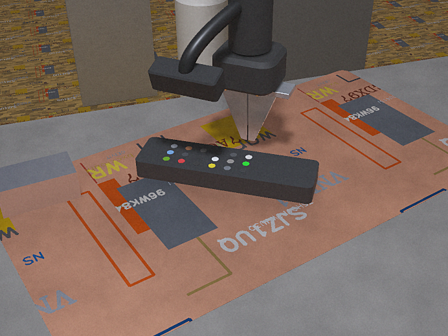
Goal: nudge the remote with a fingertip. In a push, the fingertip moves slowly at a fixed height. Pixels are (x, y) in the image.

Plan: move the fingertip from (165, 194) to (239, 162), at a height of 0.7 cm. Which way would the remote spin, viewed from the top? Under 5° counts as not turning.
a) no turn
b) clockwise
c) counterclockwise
b
